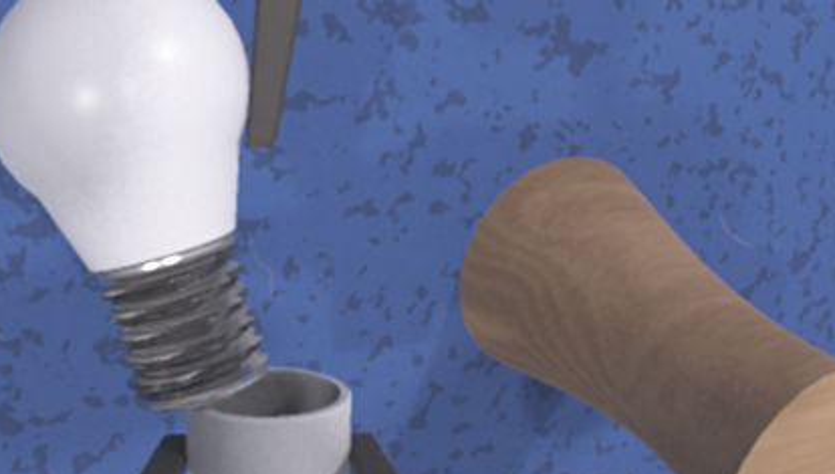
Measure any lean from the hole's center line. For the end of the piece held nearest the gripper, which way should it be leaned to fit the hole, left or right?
right

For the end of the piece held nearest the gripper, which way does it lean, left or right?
left

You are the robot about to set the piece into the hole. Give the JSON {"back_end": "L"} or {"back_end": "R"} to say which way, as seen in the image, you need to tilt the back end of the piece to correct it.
{"back_end": "R"}

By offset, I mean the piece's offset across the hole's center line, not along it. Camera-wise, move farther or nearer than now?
Farther

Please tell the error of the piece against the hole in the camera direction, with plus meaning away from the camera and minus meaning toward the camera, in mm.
-4.7 mm

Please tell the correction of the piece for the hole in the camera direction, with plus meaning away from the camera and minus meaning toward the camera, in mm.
+4.7 mm

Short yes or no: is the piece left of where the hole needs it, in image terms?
Yes

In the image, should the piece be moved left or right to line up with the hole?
Right

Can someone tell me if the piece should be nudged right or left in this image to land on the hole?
It should be nudged right.

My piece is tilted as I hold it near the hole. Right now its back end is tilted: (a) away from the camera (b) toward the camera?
a

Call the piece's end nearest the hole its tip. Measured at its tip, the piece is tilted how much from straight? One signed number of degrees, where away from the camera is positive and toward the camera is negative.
-2°
